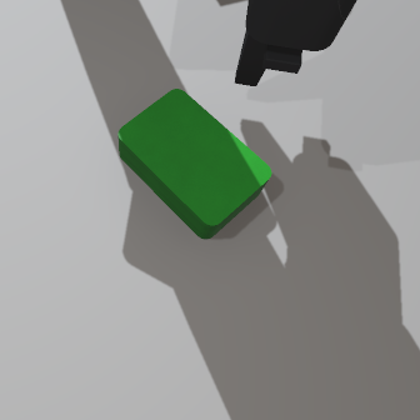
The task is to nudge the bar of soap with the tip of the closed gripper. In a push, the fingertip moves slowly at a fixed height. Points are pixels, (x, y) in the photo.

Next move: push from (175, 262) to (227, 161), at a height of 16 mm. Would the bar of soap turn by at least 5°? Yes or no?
Yes
